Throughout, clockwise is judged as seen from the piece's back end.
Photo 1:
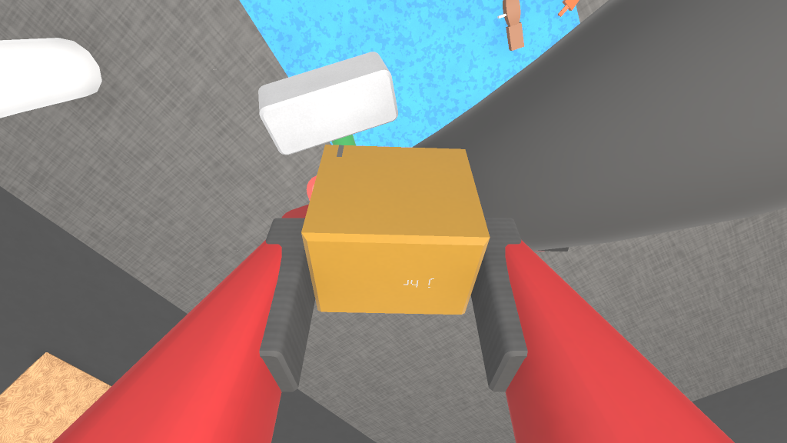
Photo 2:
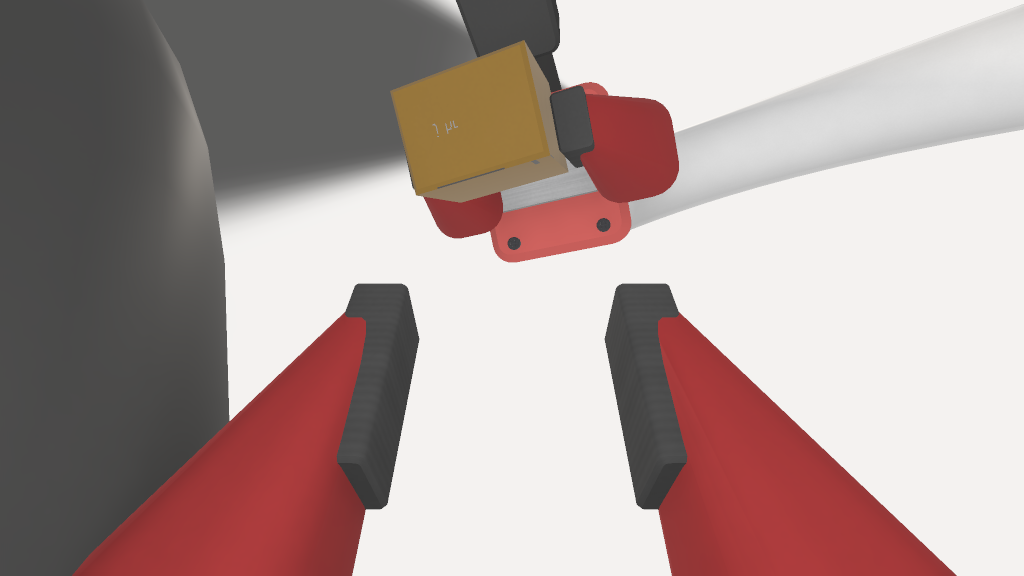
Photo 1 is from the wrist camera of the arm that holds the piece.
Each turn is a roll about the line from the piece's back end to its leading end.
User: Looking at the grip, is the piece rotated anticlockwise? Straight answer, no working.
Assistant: No
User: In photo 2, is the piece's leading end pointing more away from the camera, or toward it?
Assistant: Toward
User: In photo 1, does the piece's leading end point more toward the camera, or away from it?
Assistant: Away
